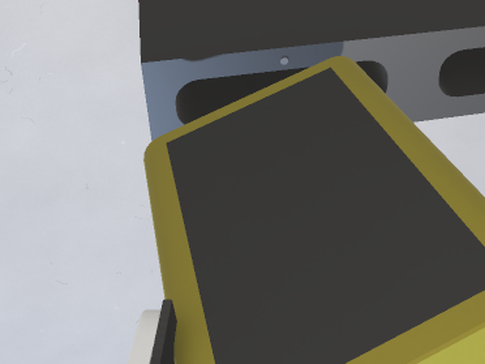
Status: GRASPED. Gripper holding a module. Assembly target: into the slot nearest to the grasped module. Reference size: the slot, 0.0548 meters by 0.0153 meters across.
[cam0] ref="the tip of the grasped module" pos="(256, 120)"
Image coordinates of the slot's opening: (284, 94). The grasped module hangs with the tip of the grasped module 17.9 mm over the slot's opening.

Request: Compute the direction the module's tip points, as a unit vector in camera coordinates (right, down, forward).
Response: [-0.29, -0.32, 0.90]
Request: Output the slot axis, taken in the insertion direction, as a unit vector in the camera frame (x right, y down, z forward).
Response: [-0.23, -0.52, 0.82]
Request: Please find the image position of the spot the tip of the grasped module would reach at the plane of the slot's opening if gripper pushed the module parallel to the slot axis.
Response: (246, 77)
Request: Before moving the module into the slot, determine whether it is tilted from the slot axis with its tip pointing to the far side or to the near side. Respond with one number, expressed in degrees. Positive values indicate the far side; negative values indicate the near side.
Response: 12
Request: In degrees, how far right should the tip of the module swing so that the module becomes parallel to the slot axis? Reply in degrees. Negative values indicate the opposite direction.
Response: 6
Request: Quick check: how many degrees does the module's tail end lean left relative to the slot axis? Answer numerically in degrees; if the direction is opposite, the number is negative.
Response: -6
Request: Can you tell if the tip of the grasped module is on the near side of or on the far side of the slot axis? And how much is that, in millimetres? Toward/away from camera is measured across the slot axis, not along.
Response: 8.2 mm to the near side
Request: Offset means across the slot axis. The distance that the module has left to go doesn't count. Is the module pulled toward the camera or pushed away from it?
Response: pulled
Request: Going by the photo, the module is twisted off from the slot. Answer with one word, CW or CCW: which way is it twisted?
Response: CCW
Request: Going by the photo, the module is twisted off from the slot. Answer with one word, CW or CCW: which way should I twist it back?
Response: CW
